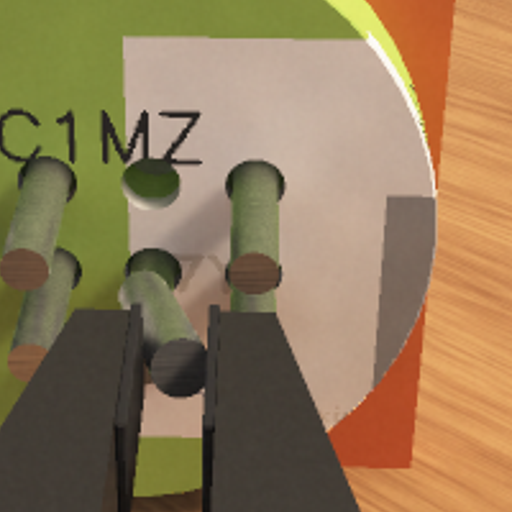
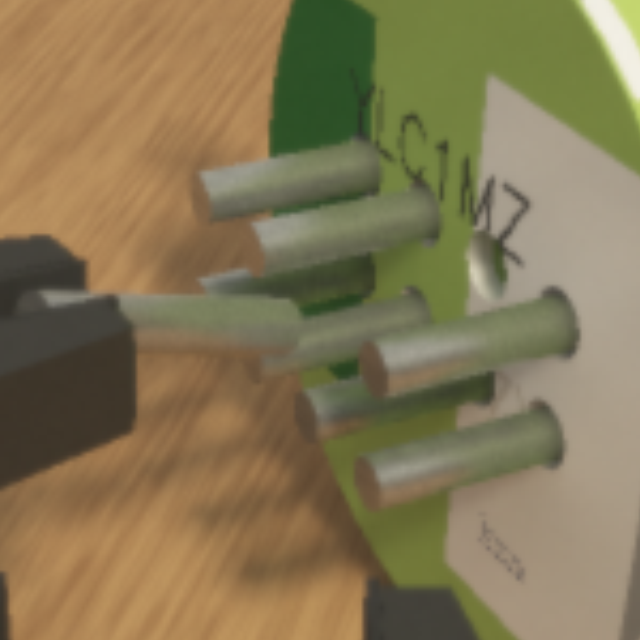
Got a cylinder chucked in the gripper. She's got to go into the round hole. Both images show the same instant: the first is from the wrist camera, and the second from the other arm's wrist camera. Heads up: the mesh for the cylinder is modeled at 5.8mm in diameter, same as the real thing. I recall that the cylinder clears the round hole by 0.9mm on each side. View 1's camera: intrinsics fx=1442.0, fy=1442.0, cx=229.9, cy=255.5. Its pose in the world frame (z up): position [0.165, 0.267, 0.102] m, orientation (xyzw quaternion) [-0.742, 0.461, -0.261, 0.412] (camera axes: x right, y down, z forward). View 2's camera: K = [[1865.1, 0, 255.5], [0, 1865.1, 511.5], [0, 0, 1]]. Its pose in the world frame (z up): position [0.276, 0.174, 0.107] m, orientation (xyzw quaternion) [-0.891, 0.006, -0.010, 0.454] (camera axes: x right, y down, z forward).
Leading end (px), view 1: (144, 295)
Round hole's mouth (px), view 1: (151, 184)
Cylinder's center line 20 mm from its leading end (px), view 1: (167, 340)
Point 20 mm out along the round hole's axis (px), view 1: (139, 268)
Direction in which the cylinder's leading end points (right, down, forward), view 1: [-0.17, -0.20, 0.97]
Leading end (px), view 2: (282, 327)
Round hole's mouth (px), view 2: (487, 265)
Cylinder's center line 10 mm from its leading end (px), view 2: (206, 325)
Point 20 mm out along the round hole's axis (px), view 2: (316, 305)
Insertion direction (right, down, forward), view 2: [0.90, -0.25, 0.36]
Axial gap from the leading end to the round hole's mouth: 24.2 mm
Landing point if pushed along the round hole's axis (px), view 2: (490, 277)
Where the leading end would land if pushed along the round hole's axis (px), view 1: (157, 191)
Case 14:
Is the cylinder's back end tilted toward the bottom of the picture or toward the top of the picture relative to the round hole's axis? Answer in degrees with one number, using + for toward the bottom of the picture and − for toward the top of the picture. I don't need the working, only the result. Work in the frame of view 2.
-11
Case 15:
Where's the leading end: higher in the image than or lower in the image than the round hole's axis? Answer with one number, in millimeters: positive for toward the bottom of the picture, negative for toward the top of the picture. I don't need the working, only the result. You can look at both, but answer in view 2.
1.3
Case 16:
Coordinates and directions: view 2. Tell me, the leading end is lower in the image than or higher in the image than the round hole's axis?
Lower
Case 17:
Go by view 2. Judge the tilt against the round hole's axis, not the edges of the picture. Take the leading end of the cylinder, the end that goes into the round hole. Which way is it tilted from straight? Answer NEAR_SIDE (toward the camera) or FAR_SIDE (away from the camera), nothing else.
FAR_SIDE
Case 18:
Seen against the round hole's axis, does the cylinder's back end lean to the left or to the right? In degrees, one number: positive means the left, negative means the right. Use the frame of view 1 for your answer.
-8
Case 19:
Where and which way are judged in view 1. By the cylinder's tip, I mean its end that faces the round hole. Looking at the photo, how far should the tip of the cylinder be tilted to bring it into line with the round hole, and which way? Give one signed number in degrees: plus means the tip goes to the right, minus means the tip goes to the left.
8°
